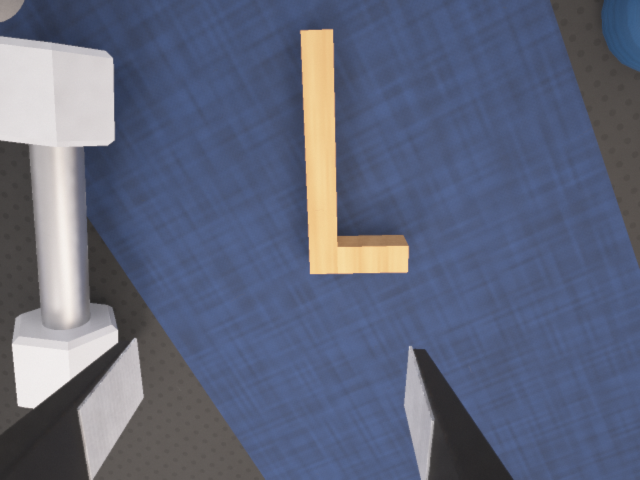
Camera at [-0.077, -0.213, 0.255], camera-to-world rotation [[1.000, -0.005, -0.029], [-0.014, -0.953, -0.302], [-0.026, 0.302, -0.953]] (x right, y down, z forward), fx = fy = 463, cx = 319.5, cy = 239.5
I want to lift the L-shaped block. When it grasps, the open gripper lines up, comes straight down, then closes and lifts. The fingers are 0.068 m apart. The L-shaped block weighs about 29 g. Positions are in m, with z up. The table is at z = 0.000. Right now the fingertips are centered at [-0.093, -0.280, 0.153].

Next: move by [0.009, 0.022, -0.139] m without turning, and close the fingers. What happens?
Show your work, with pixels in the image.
Open fingertips: [256, 181] and [385, 184]
Their height above the table: 0.014 m
Way in: clear.
The fingers overlap it by 0.006 m from their tips.
Width at the pads: 0.015 m
Once gripped, the pads press on it head-on.
Weight: about 29 g
Center of mass: [333, 182], 0.006 m horizontally from the middle of where it's gripped
The pads can hold that.
Answer: It's held firmly, and lifts cleanly.

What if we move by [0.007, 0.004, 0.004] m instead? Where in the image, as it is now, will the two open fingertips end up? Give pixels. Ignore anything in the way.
[161, 362] and [439, 370]

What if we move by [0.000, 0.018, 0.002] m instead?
[127, 309] and [410, 316]

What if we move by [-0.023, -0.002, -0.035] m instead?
[115, 314] and [319, 319]

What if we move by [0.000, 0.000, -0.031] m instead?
[178, 314] and [391, 319]

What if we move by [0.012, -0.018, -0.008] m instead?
[202, 407] and [442, 414]

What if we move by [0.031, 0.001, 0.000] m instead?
[259, 364] and [529, 372]
